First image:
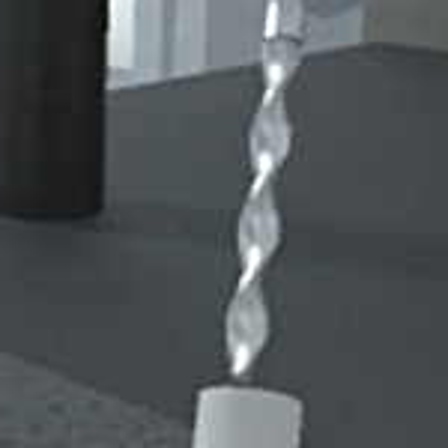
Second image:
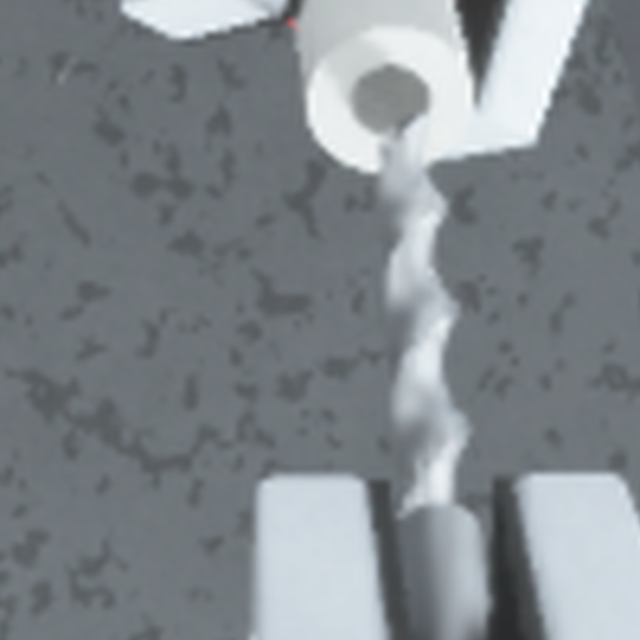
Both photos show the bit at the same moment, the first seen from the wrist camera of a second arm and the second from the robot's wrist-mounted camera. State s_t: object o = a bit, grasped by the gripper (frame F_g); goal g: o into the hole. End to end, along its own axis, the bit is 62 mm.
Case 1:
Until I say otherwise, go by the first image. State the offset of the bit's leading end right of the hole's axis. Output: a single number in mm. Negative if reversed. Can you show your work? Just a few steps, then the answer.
Leading end at (240, 377), hole at (250, 400)
Gap along the axis ≈ 2.1 mm
Pushed straight in, it lands at (238, 399)
Its miss has a component of 12.3 px left
Scale that way ≈ 11.27 px/mm
Offset = 12.3 / 11.27 = 1.1 mm
Final answer: -1.1

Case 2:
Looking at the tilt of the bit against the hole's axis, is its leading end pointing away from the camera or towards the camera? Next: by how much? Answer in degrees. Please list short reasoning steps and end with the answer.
Leading end at (240, 377)
30 mm back along its center line: (278, 83)
If it were straight, that would be at (274, 75)
The difference has a component of 7.3 px away from the camera
At about 4.36 px/mm, that's 7.3 / 4.36 = 1.7 mm
Its back end leans asin(1.7 / 30) = 3° that way, so its leading end points towards the camera
Final answer: towards, 3°

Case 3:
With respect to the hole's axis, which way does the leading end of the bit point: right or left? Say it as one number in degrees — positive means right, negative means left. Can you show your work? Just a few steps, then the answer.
Leading end at (240, 377)
30 mm back along its center line: (278, 83)
If it were straight, that would be at (274, 75)
The difference has a component of 4.9 px right
At about 10.49 px/mm, that's 4.9 / 10.49 = 0.5 mm
Its back end leans asin(0.5 / 30) = 1° that way, so its leading end points left
Final answer: -1
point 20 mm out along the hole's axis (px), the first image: (273, 192)
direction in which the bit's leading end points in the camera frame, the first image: [-0.17, 0.93, -0.33]
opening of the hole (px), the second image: (390, 101)
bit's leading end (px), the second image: (404, 135)
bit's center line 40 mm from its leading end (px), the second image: (444, 617)
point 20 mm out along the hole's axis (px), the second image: (426, 298)
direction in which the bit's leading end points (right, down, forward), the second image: [0.10, -0.48, 0.87]
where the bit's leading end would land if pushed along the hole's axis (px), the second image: (401, 116)

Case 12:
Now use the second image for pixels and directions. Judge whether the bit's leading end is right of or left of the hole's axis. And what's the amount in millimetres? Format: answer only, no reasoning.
right, 0.4 mm
